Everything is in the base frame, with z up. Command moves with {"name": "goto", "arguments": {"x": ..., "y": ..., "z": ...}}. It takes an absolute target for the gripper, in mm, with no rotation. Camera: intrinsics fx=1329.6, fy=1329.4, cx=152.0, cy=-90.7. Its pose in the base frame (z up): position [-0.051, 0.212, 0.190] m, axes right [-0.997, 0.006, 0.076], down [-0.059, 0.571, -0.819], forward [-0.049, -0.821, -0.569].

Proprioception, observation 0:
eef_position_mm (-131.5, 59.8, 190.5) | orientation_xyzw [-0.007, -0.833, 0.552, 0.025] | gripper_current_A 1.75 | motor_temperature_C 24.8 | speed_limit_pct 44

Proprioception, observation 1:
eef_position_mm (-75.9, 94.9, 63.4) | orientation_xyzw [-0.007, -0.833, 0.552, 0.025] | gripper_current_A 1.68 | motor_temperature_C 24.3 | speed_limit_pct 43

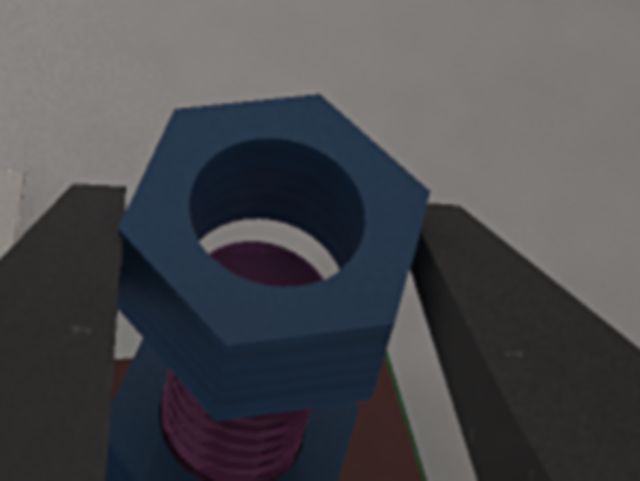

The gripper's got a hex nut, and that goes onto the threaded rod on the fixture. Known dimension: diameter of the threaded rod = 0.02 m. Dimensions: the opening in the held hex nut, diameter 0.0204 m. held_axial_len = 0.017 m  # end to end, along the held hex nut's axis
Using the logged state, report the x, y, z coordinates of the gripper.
(-75.9, 94.9, 63.4)

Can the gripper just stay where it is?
{"name": "goto", "arguments": {"x": -75.9, "y": 94.9, "z": 63.4}}
